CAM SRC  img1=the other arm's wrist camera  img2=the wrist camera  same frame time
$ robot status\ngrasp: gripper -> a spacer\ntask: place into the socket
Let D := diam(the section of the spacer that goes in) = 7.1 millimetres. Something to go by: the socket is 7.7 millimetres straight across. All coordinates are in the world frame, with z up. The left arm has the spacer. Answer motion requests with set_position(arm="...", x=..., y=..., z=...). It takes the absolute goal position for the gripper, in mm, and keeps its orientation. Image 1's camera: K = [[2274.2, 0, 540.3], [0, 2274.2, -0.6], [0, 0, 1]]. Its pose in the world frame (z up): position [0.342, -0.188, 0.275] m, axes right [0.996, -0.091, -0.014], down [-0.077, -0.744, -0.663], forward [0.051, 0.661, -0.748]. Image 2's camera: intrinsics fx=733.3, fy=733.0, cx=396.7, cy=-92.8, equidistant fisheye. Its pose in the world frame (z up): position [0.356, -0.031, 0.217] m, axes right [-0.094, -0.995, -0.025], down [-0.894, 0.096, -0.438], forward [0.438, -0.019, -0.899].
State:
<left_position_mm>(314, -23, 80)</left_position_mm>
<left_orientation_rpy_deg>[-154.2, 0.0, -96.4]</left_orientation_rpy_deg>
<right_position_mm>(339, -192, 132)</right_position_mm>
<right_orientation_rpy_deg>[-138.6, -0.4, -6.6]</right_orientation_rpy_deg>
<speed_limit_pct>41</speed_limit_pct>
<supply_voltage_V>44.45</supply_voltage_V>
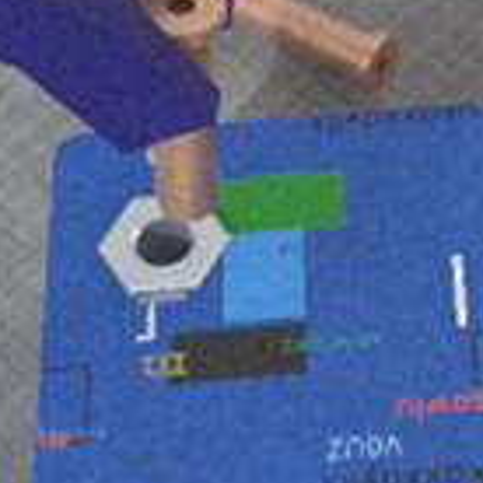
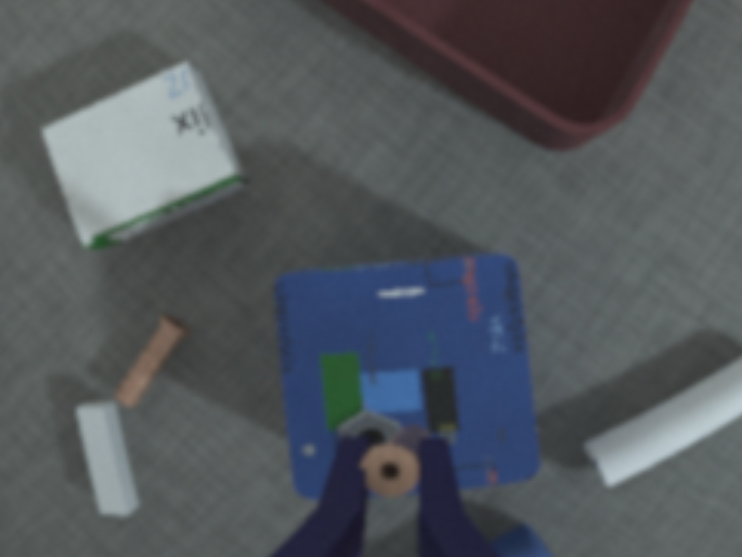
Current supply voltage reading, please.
44.45 V

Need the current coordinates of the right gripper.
(339, -192, 132)

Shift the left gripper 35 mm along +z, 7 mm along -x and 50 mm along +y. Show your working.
Now at (314, -23, 80)
Move by (-7, 50, 35)
x: 314 - 7 = 307
y: -23 + 50 = 27
z: 80 + 35 = 115
Final answer: set_position(arm="left", x=307, y=27, z=115)
